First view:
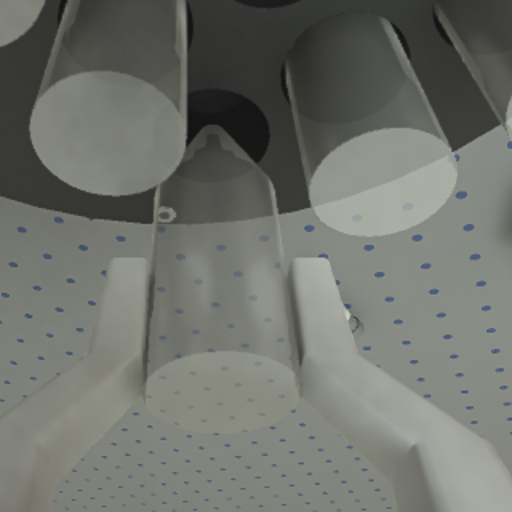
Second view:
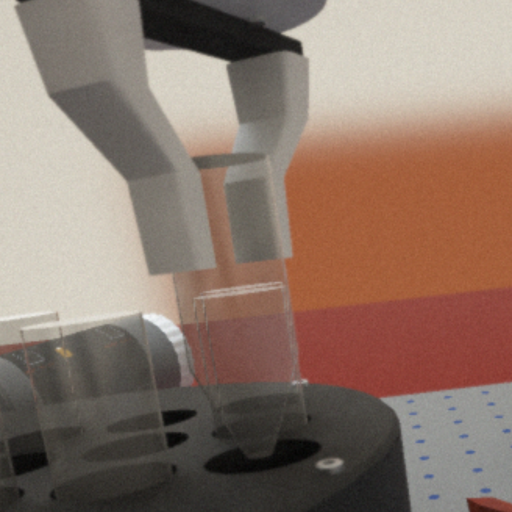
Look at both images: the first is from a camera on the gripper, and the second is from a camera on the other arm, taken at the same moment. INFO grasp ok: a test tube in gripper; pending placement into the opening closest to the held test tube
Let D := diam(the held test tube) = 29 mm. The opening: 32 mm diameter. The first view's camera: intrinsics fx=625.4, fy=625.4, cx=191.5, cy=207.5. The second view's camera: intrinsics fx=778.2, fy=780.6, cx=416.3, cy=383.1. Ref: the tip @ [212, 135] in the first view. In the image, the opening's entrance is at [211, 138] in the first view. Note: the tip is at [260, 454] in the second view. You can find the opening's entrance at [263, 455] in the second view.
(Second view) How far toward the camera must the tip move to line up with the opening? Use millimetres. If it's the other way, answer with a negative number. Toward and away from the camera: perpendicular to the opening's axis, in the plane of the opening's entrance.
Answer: 0.9
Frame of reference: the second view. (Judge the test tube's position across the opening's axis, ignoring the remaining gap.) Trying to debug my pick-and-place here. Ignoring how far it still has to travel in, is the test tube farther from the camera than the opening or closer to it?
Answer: Farther
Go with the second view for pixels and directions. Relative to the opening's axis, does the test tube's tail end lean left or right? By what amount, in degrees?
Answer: 0 degrees
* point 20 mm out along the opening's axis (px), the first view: [213, 188]
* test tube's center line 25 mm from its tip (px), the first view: [214, 198]
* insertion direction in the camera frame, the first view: [0.00, -0.69, 0.72]
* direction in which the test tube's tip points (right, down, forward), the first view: [0.00, -0.69, 0.72]
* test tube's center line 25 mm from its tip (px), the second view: [245, 364]
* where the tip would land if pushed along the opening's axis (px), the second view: [260, 455]
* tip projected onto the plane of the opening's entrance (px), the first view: [212, 135]
